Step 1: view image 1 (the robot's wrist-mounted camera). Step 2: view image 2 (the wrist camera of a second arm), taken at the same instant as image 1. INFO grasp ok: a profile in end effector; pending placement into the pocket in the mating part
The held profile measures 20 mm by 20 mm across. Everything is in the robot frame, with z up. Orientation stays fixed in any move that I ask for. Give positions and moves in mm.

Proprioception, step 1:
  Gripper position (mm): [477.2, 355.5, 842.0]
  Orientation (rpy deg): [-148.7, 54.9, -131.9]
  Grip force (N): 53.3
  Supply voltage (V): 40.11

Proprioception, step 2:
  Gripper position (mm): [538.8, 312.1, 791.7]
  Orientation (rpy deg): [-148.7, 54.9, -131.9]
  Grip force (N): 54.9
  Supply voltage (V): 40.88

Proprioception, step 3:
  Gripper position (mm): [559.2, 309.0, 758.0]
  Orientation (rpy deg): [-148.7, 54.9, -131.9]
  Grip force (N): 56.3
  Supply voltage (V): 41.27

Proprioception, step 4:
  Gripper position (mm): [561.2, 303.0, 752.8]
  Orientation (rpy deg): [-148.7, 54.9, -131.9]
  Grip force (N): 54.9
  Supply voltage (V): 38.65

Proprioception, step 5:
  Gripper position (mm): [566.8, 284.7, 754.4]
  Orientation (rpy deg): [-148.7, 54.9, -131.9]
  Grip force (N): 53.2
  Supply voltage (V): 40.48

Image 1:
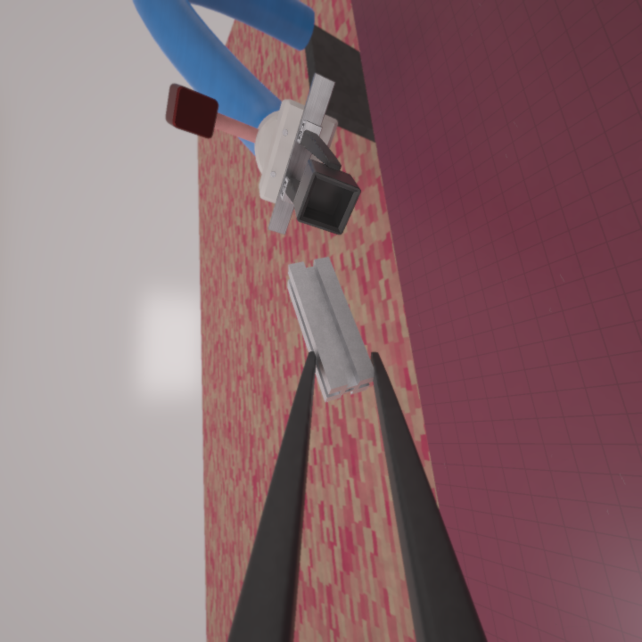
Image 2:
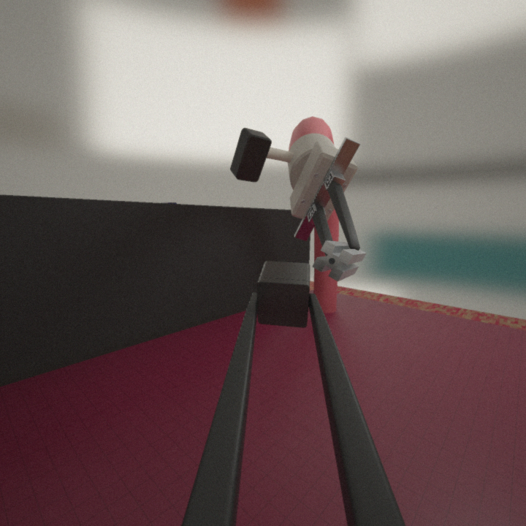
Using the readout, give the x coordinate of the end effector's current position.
566.8 mm
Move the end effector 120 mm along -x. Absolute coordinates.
[446.8, 284.7, 754.4]
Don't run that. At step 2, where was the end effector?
[538.8, 312.1, 791.7]
